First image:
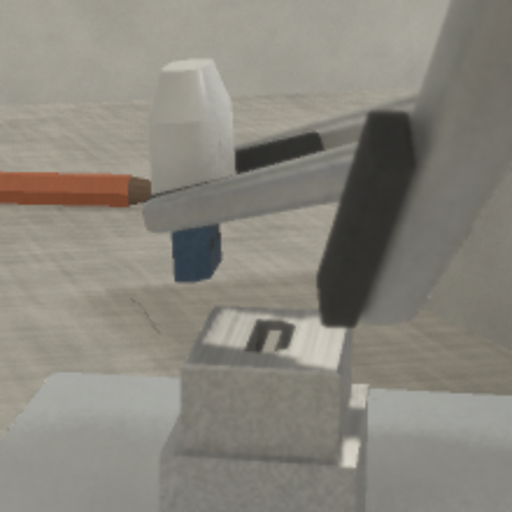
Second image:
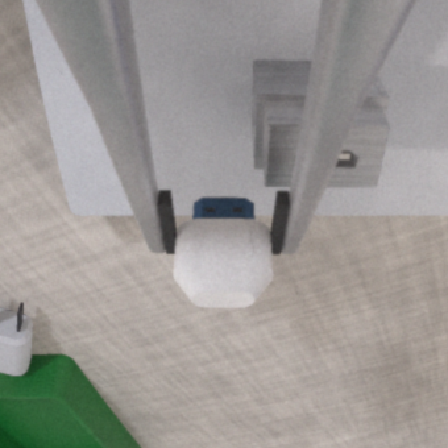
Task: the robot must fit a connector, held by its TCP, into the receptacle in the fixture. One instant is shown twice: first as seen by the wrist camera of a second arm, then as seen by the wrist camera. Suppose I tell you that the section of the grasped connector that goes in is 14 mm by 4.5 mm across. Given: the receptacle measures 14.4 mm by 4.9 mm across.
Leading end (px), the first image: (200, 270)
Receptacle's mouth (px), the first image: (271, 336)
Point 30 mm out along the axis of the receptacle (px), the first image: (274, 81)
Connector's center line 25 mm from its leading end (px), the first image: (188, 80)
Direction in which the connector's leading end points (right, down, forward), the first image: [0.08, 0.98, 0.19]
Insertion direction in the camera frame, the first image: [0.02, 0.98, 0.20]
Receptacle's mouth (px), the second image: (326, 158)
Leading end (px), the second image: (223, 203)
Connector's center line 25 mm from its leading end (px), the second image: (223, 291)
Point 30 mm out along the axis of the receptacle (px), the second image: (349, 256)
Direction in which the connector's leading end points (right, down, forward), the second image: [0.00, -0.73, 0.68]
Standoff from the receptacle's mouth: 2.1 mm
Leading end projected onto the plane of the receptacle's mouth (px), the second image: (223, 197)
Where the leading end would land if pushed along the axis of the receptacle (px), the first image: (200, 285)
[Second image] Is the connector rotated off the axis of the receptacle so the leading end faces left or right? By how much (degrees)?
Right, 0.6°
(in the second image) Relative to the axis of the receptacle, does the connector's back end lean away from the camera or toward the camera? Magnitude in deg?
Away, 3.7°
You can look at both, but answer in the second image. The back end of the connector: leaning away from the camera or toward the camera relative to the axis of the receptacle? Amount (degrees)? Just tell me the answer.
Away, 3.7°
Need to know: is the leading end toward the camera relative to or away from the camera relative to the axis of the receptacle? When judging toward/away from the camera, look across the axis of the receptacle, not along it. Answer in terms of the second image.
Away
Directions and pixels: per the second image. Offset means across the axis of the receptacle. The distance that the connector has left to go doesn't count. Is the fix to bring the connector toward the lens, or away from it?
Toward the lens, 8.1 mm.
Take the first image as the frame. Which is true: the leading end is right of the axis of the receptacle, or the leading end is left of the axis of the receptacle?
Left
